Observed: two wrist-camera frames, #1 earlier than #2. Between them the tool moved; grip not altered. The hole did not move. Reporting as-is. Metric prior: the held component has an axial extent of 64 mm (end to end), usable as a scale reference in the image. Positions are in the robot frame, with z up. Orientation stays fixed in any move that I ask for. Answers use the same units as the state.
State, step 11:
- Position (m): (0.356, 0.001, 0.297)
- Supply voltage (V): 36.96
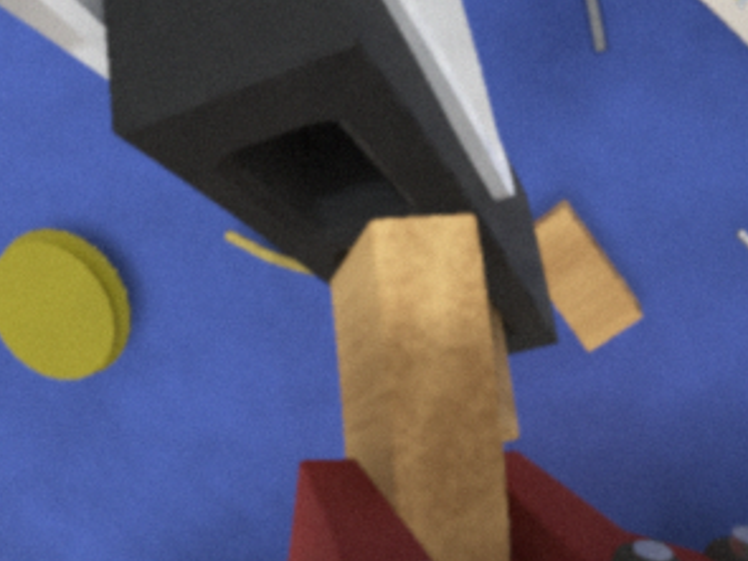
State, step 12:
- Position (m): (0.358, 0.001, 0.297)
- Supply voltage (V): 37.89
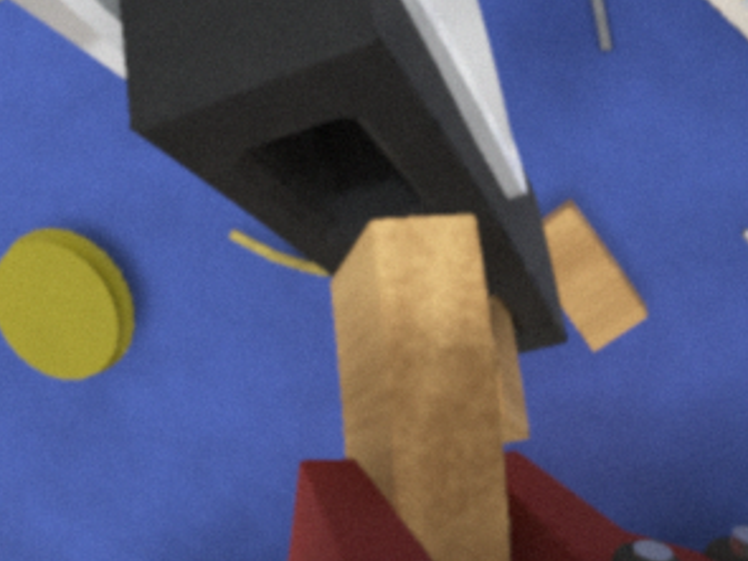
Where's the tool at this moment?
(0.358, 0.001, 0.297)

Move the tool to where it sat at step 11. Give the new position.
(0.356, 0.001, 0.297)
